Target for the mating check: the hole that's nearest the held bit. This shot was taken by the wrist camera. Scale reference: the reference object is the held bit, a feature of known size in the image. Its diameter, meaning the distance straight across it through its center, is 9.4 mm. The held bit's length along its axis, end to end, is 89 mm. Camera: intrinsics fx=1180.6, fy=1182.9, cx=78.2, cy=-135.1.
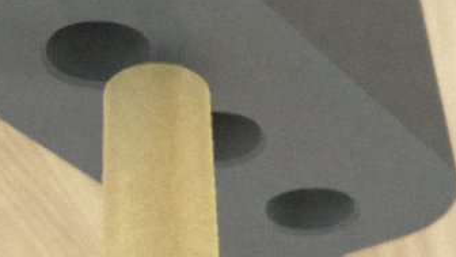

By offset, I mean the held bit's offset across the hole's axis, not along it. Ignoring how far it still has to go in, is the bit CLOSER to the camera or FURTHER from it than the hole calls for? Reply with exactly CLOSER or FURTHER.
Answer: FURTHER
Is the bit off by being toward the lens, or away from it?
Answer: Away from the lens, 1.8 mm.
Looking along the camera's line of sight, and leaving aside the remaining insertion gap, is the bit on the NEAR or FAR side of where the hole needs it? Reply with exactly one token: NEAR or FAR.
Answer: FAR
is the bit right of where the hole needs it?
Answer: yes
